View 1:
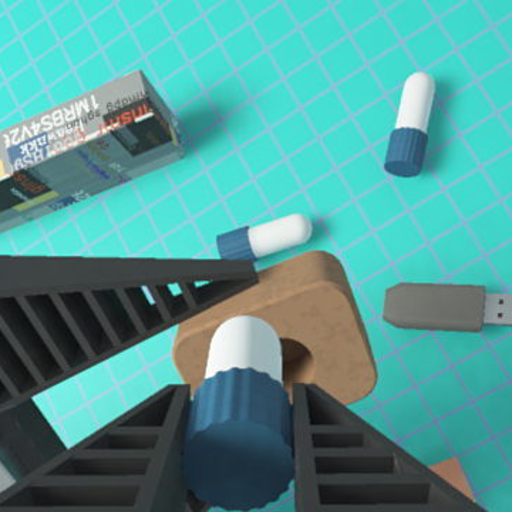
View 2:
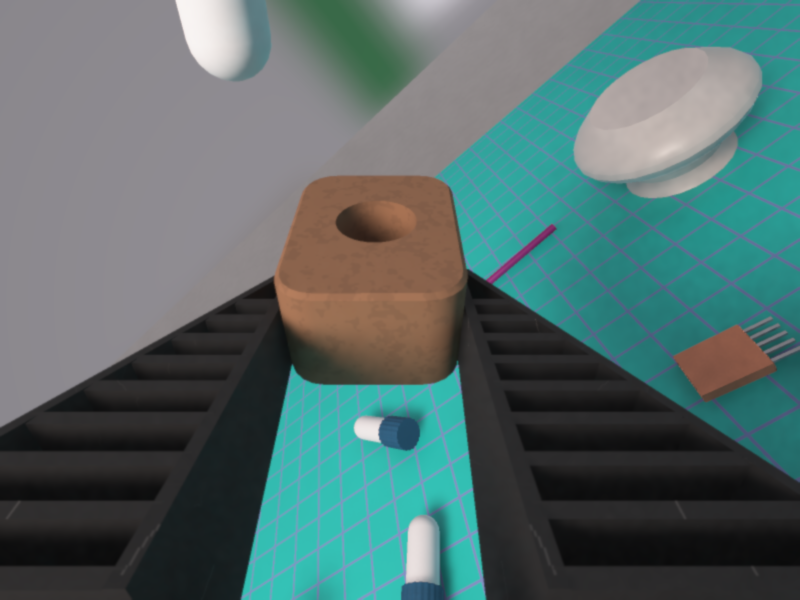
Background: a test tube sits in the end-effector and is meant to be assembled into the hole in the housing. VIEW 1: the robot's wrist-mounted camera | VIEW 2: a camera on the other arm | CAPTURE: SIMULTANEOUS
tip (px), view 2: (238, 79)
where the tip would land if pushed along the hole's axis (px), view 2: (266, 216)
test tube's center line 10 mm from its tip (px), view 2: (223, 7)
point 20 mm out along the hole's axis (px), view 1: (282, 413)
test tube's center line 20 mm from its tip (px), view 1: (243, 390)
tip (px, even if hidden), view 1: (246, 336)
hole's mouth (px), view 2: (376, 220)
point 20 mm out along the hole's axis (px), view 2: (372, 116)
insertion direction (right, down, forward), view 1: [0.00, -0.55, 0.83]
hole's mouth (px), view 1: (281, 367)
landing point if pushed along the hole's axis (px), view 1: (250, 284)
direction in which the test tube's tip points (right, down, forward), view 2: [0.00, 0.77, 0.64]
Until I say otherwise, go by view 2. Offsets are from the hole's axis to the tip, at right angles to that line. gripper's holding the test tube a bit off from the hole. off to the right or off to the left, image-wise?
to the left
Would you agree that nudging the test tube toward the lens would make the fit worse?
No
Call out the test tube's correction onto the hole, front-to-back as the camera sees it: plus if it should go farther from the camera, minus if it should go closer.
-5.4 mm
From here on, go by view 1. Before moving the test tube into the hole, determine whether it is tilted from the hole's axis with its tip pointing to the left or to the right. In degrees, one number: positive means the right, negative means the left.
0
